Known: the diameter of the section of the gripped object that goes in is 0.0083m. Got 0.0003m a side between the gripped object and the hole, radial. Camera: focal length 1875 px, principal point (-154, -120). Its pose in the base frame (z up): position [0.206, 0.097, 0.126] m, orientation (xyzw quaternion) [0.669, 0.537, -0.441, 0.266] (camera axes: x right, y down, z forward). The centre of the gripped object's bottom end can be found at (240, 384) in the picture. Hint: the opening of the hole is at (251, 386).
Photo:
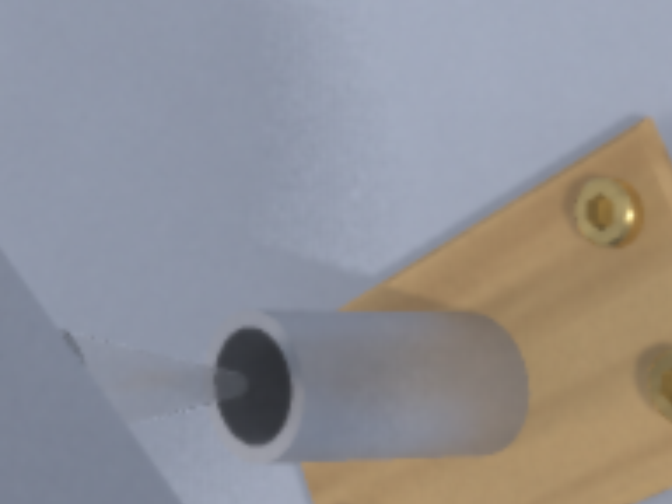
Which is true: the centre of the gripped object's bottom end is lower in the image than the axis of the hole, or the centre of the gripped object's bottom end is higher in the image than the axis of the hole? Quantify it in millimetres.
0 mm
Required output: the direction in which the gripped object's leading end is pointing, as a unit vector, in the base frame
[0.00, 0.00, -1.00]
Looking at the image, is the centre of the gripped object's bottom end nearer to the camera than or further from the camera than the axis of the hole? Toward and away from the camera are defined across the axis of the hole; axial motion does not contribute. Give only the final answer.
Further
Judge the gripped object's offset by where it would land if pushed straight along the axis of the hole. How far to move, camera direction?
1 mm toward the camera.
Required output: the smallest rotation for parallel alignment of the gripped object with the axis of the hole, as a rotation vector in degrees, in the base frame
[0, 0, 0]
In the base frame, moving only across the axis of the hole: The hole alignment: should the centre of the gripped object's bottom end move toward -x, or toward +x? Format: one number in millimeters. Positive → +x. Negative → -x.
0
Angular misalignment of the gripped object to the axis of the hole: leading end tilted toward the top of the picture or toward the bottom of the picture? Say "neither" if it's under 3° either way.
neither
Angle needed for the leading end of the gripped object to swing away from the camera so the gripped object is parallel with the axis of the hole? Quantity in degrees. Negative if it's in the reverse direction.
0
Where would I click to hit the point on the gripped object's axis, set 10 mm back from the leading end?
(137, 385)
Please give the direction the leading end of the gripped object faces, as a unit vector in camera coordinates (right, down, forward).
[0.87, 0.12, 0.47]
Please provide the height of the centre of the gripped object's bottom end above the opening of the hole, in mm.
0 mm
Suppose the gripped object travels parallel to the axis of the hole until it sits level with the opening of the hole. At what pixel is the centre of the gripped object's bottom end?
(241, 384)
